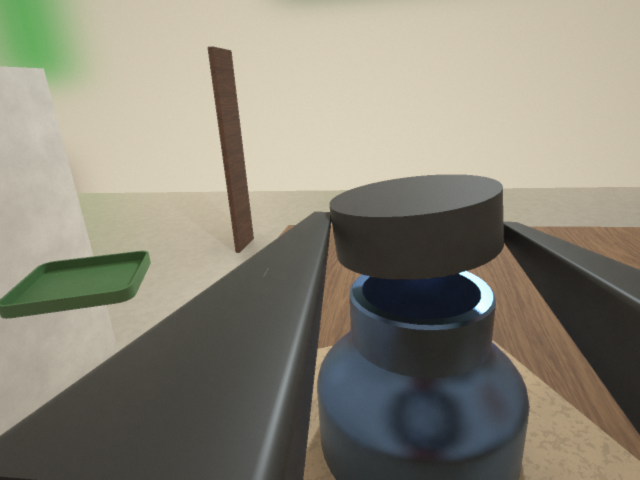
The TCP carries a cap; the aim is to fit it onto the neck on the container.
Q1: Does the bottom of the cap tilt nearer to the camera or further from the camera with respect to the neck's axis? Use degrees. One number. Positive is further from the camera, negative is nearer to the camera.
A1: -1
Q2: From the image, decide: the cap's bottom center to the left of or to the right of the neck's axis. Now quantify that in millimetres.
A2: 2 mm left
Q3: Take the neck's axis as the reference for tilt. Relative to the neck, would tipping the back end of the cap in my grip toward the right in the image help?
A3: Yes
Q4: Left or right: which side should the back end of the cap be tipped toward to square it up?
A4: Right
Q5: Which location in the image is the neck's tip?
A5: [419, 288]
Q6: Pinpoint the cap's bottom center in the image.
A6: [416, 246]
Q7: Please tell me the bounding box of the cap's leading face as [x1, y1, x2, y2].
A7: [337, 221, 503, 279]
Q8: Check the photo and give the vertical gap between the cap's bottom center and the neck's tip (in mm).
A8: 17
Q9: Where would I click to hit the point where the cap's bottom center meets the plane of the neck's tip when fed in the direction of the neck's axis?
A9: [415, 289]
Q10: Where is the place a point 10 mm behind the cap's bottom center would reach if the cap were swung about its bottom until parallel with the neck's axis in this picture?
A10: [416, 218]
